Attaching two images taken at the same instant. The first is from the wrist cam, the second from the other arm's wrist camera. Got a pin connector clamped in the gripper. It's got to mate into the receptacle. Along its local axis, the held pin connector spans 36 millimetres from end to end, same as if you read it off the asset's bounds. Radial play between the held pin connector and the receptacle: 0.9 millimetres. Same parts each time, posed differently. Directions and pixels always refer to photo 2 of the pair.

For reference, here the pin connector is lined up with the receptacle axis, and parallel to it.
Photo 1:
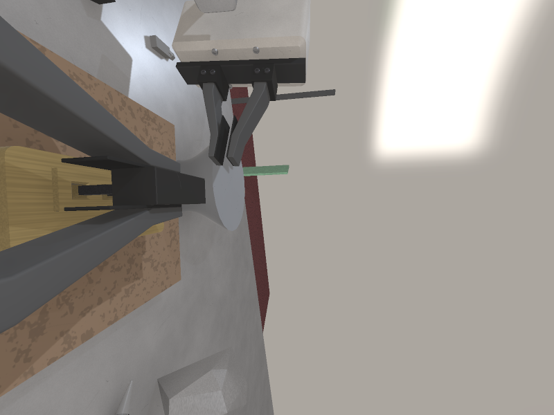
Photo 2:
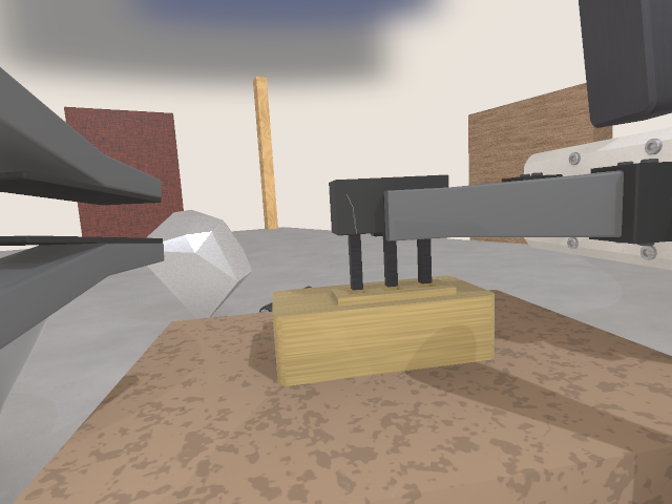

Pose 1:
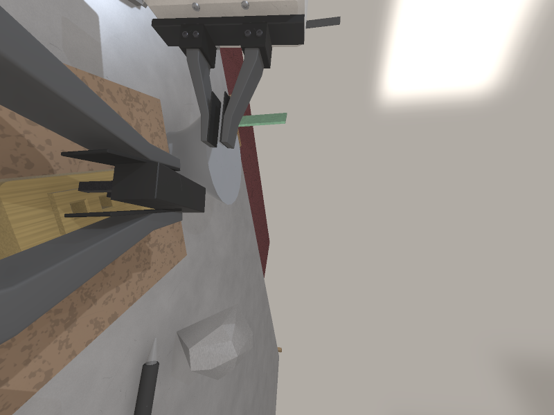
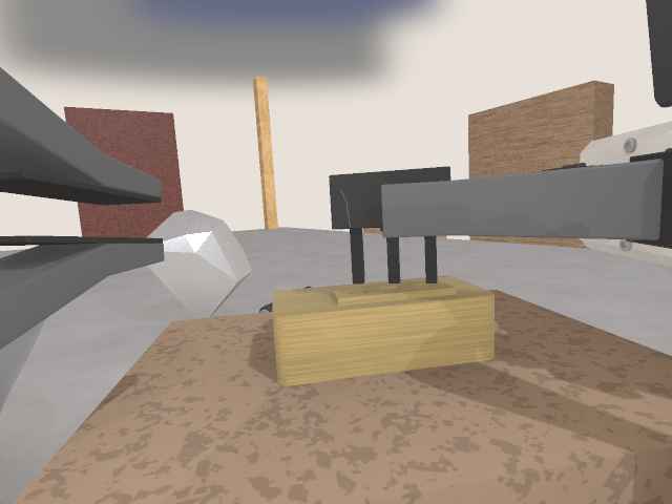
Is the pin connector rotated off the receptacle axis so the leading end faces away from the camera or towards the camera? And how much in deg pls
0°
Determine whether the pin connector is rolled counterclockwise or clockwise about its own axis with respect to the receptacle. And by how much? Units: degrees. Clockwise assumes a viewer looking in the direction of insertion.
23° clockwise
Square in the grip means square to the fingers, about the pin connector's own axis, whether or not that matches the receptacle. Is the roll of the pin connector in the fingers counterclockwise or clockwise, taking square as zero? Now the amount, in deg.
10° clockwise
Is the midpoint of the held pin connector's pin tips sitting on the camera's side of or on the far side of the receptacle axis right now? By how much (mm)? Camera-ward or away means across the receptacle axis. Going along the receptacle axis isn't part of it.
3.5 mm to the camera's side
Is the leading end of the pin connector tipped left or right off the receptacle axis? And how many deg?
0°
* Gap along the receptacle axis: 2.6 mm

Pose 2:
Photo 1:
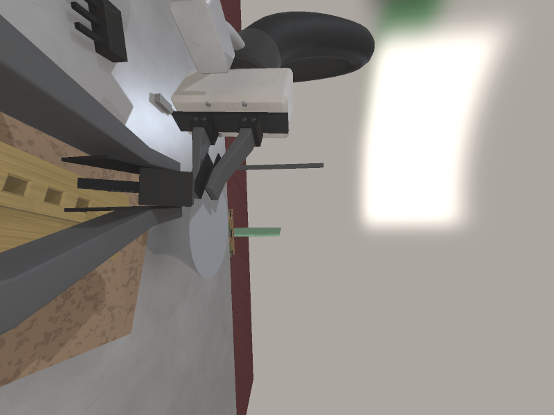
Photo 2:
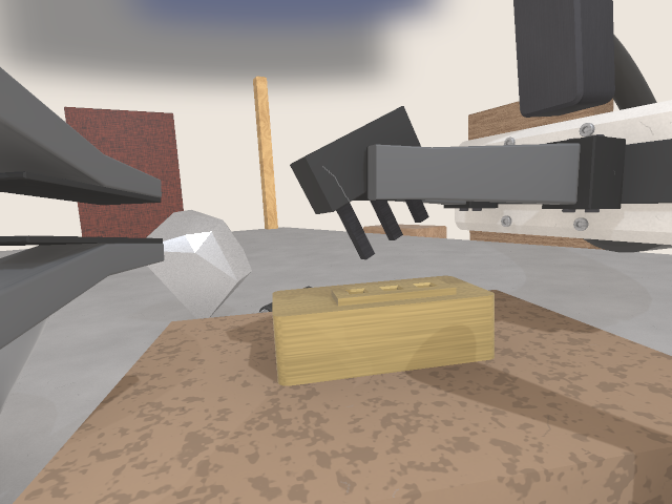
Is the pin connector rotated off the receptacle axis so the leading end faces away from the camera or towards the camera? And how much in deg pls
11° away
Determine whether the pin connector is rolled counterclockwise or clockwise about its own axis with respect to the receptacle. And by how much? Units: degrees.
17° counterclockwise
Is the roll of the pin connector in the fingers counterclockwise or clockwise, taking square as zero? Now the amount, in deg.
1° counterclockwise
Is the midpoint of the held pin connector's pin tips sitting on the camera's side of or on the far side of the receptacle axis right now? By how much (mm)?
3.5 mm to the camera's side
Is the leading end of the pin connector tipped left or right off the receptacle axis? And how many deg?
22° right
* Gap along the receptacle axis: 17.5 mm

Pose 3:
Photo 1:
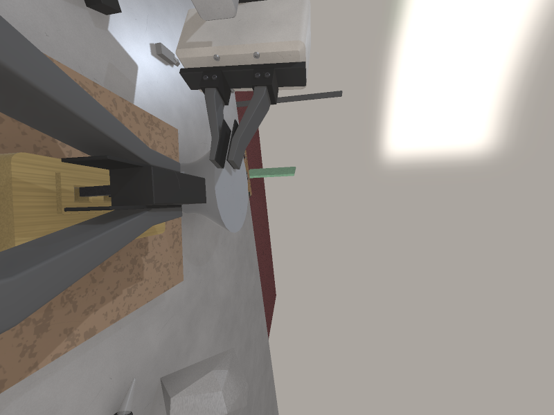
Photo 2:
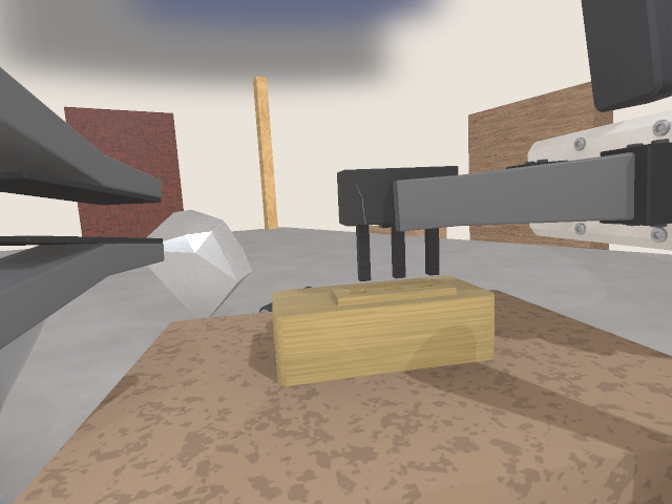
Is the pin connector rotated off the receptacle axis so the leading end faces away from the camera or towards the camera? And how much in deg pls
1° away
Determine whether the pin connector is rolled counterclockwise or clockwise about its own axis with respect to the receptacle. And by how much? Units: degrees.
1° counterclockwise
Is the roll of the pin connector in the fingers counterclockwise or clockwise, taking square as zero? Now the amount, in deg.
0°
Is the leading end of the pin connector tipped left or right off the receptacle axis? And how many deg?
1° left
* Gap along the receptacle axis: 3.7 mm

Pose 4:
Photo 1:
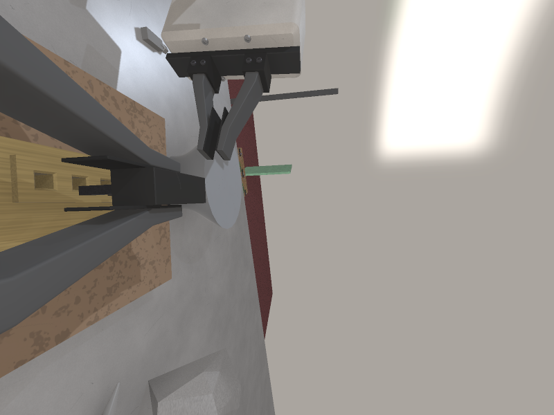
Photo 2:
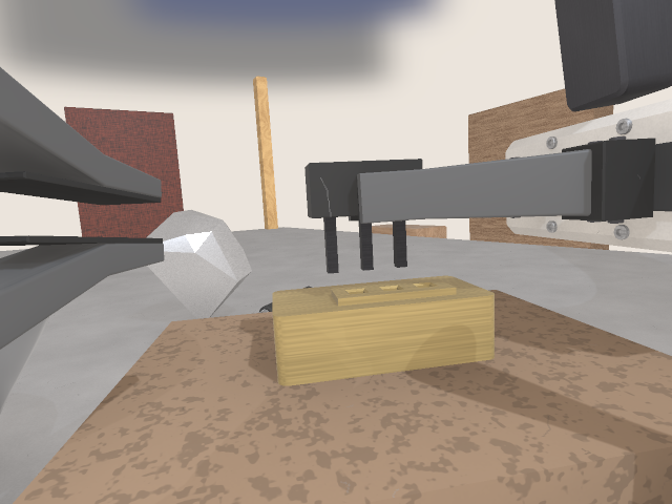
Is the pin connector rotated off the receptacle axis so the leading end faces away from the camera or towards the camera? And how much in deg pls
0°
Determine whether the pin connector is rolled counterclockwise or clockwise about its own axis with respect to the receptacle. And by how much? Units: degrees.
1° counterclockwise
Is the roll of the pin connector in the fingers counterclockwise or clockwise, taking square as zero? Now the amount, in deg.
1° counterclockwise
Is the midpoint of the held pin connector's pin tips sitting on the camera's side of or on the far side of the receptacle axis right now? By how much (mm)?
1.4 mm to the far side
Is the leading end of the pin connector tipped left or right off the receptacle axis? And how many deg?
0°
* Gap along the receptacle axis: 6.5 mm

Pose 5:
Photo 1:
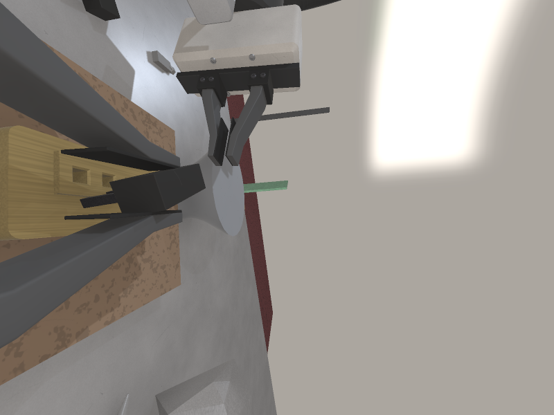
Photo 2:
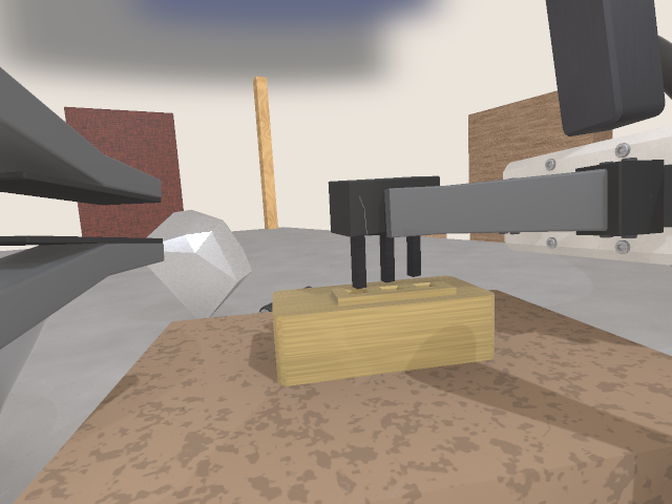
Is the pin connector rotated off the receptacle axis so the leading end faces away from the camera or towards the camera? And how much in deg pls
4° away
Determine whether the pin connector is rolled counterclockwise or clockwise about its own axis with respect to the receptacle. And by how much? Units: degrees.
20° counterclockwise
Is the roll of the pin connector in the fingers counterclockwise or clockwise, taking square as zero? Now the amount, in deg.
16° counterclockwise
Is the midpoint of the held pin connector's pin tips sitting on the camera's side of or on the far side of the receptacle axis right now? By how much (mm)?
6.5 mm to the far side
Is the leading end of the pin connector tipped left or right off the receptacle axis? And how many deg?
1° left
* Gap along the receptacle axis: 1.1 mm
